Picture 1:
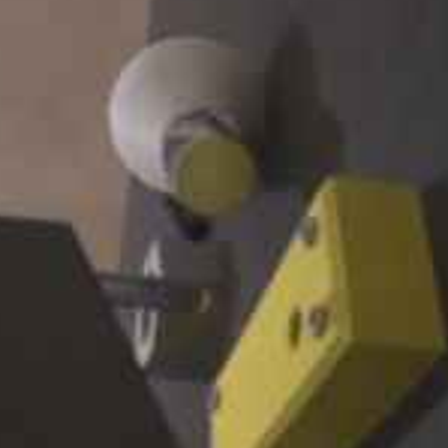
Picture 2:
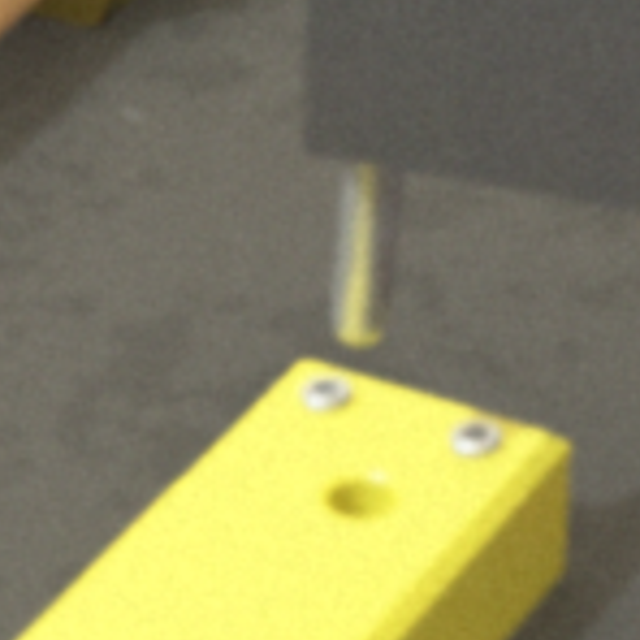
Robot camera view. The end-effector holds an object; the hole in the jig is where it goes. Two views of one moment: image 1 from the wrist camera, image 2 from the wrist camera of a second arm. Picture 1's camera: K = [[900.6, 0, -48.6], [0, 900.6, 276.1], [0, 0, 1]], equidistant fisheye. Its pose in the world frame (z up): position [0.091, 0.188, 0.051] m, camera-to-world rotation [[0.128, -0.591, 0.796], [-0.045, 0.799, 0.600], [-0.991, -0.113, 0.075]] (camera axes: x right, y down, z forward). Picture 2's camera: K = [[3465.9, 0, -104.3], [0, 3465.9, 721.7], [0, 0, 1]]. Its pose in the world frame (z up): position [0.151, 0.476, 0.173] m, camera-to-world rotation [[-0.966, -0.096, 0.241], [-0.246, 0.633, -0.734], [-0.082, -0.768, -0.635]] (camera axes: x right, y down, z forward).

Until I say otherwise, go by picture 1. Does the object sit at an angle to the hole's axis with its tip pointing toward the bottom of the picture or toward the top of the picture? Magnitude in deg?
0 degrees
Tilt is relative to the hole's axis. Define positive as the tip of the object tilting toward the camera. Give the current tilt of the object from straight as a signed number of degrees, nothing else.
-5
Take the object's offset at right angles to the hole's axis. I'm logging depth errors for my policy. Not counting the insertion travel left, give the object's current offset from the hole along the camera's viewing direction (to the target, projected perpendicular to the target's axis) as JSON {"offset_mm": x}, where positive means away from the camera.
{"offset_mm": -1.1}
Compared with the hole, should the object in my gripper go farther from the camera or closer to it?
It should go farther from the camera.
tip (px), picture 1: (208, 299)
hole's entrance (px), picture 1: (294, 329)
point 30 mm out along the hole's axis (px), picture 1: (73, 304)
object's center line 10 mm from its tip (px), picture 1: (134, 291)
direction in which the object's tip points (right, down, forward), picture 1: [0.99, 0.11, 0.01]
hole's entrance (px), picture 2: (361, 495)
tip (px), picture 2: (357, 339)
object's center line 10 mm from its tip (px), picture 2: (369, 223)
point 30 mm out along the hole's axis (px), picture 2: (362, 156)
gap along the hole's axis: 12.5 mm
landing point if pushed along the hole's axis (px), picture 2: (357, 474)
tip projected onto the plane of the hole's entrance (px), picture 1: (298, 309)
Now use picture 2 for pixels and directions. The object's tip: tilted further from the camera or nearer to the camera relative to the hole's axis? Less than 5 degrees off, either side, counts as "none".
none
